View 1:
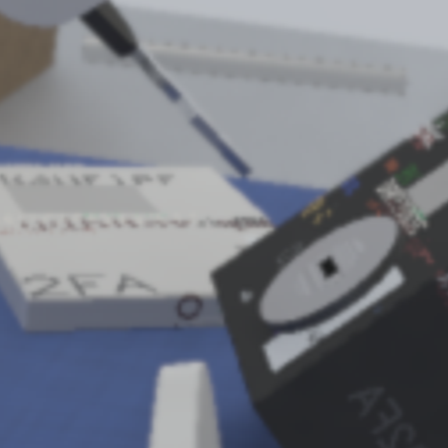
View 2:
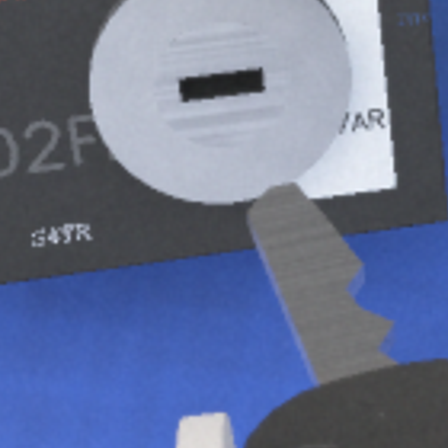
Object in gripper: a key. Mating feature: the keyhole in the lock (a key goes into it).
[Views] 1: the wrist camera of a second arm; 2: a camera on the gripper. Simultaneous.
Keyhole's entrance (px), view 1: (328, 267)
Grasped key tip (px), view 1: (246, 172)
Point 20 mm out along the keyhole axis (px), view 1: (263, 172)
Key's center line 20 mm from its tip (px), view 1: (168, 86)
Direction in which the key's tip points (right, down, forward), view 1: [0.56, 0.72, 0.41]
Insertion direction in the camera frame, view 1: [0.51, 0.82, 0.25]
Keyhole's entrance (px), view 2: (221, 84)
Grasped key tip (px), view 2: (282, 193)
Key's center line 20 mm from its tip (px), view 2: (338, 316)
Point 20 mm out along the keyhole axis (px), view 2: (228, 166)
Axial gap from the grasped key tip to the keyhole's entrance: 23.1 mm
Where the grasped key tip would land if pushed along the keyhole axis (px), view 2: (269, 96)
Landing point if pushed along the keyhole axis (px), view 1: (323, 283)

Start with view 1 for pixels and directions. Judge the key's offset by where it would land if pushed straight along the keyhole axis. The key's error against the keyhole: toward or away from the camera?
Toward

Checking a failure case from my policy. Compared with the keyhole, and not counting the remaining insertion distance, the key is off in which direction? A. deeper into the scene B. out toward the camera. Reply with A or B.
B

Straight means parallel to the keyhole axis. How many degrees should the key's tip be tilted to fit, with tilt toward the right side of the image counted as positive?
-7°

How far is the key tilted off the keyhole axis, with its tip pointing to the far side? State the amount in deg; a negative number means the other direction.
9

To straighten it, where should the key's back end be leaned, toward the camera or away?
It should be leaned away from the camera.

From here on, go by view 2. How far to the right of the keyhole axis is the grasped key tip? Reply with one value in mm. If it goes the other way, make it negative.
4.7

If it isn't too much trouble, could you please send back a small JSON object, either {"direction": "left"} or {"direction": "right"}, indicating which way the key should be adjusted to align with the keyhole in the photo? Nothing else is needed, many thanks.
{"direction": "left"}
